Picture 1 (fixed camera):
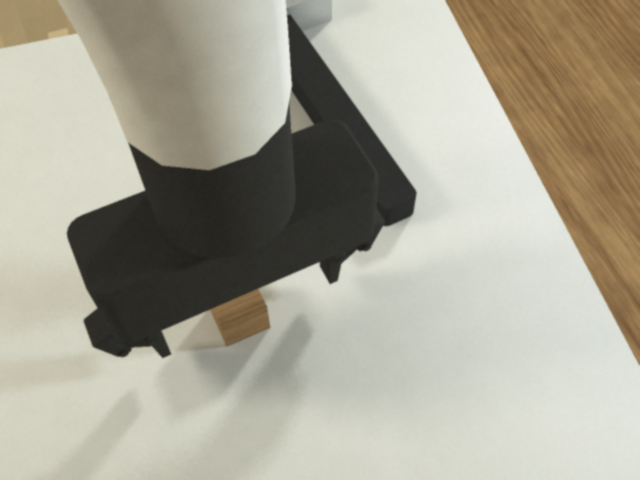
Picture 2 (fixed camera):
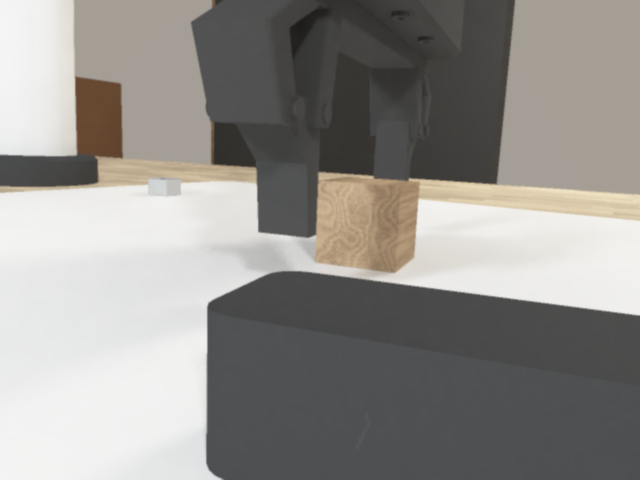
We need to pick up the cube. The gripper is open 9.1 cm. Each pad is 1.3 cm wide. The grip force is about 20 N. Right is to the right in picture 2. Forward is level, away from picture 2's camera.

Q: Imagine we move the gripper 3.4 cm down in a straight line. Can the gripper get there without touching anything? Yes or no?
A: No
